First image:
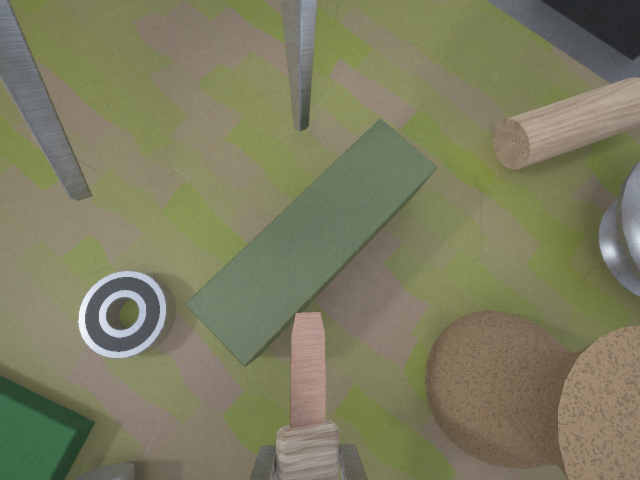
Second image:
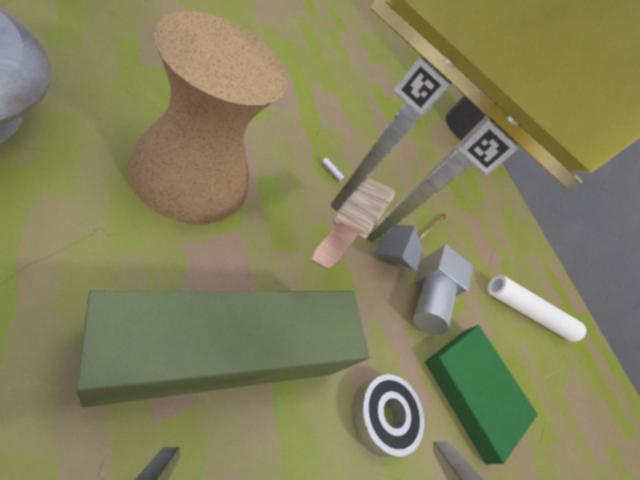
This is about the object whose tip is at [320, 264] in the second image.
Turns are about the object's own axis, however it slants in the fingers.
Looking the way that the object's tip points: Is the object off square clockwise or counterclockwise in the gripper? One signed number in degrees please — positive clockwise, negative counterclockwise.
19

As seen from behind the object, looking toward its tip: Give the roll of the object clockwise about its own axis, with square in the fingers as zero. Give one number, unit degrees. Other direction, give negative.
19

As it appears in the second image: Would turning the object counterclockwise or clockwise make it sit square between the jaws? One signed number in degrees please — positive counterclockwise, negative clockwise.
-19

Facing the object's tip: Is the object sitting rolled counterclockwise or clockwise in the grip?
counterclockwise
